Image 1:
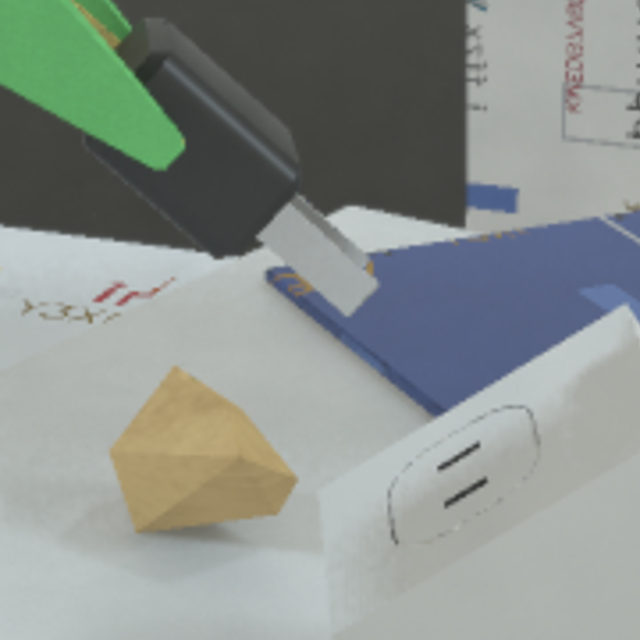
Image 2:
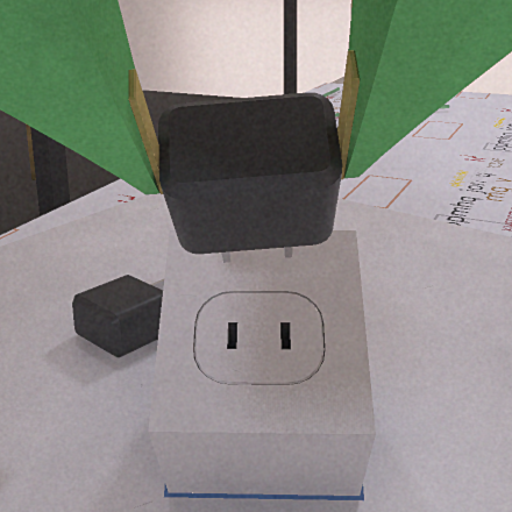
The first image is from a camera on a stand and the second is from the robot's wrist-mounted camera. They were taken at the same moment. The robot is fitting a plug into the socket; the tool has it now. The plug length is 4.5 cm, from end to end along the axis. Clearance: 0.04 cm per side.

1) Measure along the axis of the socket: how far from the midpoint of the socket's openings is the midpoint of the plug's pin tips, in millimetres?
32.3 mm
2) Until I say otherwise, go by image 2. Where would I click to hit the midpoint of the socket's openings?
[258, 335]
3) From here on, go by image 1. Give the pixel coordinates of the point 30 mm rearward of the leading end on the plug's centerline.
[199, 146]
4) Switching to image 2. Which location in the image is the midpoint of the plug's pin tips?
[256, 246]
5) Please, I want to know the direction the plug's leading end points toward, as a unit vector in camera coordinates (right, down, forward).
[0.06, 0.45, 0.89]
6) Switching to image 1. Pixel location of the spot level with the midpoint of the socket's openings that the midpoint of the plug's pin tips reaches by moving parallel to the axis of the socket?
[480, 463]
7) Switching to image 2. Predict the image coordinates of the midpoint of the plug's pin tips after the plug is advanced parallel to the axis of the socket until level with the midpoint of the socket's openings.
[259, 324]
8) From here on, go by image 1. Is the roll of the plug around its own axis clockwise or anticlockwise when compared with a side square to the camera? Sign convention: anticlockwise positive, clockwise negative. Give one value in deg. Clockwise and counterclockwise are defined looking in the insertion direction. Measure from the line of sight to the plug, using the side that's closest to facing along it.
-8
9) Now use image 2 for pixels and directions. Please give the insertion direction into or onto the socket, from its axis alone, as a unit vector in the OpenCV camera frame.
[0.04, 0.65, 0.76]
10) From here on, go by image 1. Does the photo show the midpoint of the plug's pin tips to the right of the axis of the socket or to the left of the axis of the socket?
right
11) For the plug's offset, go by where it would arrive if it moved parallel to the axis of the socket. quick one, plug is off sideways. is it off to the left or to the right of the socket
to the right
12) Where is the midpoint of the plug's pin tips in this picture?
[359, 287]
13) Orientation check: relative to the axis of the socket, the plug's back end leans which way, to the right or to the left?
left
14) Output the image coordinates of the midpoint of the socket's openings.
[462, 474]
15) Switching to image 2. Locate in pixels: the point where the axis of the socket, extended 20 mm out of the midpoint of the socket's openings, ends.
[257, 290]
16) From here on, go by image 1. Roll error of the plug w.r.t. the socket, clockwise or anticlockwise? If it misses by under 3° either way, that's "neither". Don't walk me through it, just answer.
anticlockwise
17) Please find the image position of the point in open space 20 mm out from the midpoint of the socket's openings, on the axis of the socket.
[388, 366]
